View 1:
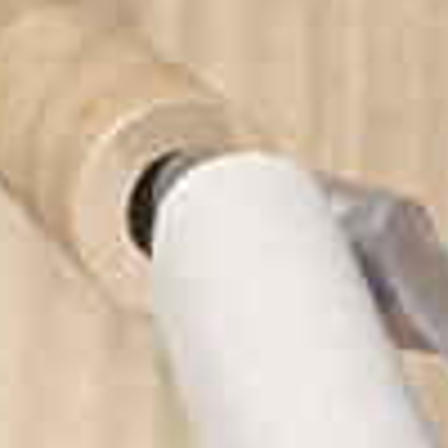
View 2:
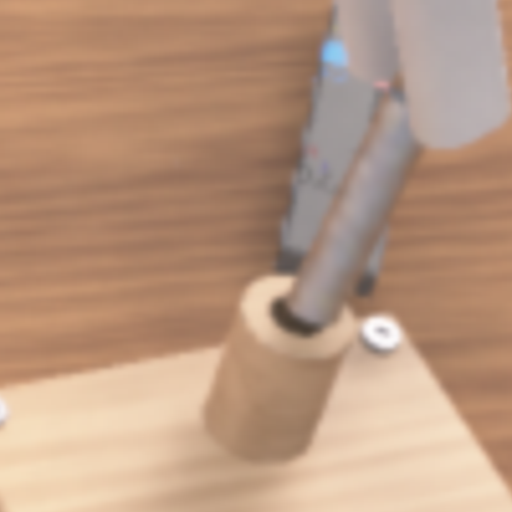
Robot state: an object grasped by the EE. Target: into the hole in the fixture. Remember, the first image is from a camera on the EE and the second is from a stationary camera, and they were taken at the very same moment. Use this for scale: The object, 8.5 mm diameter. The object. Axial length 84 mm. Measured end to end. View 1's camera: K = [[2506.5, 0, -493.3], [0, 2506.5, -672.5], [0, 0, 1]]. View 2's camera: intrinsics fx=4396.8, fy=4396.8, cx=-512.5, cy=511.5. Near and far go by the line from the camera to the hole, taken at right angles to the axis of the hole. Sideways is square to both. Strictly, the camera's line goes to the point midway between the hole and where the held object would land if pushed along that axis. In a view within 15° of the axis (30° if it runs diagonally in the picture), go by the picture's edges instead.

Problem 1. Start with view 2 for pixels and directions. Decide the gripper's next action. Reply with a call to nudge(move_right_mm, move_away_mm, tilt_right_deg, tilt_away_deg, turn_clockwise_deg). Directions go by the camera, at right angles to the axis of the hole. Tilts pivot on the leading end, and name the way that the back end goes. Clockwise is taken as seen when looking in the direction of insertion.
nudge(-1.5, 0.4, -5, -18, 0)
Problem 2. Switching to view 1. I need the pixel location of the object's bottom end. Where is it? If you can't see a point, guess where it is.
(207, 203)
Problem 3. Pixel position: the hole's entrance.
(183, 209)
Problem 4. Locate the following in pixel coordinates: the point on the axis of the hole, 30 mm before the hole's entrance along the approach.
(390, 387)
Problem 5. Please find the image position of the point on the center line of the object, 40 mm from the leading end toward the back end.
(391, 267)
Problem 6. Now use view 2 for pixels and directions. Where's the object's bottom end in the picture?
(309, 314)
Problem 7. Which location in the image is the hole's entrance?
(298, 314)
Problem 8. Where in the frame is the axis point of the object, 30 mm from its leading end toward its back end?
(394, 141)
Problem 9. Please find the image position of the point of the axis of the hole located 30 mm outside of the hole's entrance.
(353, 167)
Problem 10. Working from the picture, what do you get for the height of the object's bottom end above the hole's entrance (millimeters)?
1.2 mm
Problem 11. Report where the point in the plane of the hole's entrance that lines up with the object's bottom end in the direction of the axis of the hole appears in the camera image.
(307, 320)
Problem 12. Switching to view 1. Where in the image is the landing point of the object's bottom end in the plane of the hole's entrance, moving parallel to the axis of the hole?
(200, 197)
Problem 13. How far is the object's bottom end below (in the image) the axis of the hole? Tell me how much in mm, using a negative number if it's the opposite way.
-1.5
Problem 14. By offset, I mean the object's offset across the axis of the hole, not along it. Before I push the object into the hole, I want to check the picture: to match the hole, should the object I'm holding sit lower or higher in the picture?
lower
